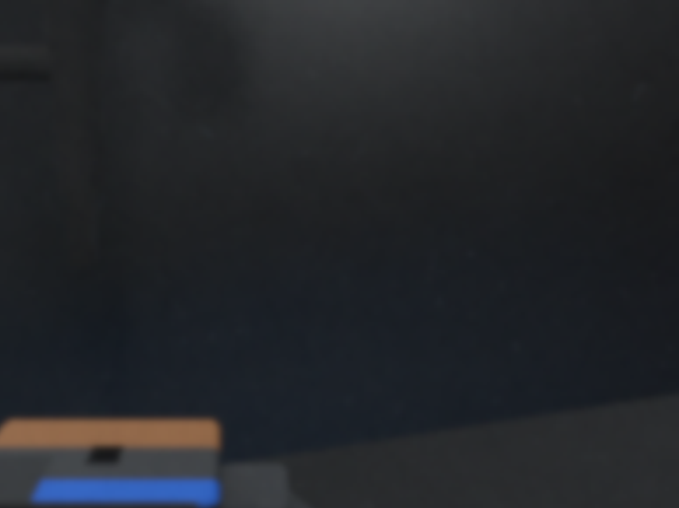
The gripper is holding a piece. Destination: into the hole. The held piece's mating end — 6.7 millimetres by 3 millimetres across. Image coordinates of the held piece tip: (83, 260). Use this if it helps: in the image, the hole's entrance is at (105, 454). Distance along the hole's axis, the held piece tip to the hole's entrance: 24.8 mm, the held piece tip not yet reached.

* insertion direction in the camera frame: [0.00, 0.98, 0.19]
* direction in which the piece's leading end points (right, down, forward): [-0.01, 0.95, 0.31]
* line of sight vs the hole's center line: 72°
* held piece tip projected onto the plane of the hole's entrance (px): (88, 447)
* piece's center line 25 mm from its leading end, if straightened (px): (78, 57)

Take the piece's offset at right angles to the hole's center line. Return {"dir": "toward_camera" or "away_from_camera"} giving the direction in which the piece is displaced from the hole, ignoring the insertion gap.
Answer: {"dir": "away_from_camera"}

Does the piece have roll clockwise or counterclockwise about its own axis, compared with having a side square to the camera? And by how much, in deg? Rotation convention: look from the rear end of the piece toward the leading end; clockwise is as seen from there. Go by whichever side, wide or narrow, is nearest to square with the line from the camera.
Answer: Hard to tell from this view: somewhere between 19° clockwise and 12° counterclockwise. A closer look or another angle would help.

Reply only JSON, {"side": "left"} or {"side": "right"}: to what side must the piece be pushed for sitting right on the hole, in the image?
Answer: {"side": "right"}

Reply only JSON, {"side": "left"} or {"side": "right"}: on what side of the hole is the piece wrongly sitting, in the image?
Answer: {"side": "left"}

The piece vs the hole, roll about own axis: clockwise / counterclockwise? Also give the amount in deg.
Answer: Can't tell exactly from this view: probably between 9° clockwise and 22° counterclockwise. I'd look again from closer, or from another side.

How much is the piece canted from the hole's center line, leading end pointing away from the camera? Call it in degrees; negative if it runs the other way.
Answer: 7

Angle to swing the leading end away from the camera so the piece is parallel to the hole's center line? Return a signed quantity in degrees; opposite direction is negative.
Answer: -7
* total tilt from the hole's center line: 7°
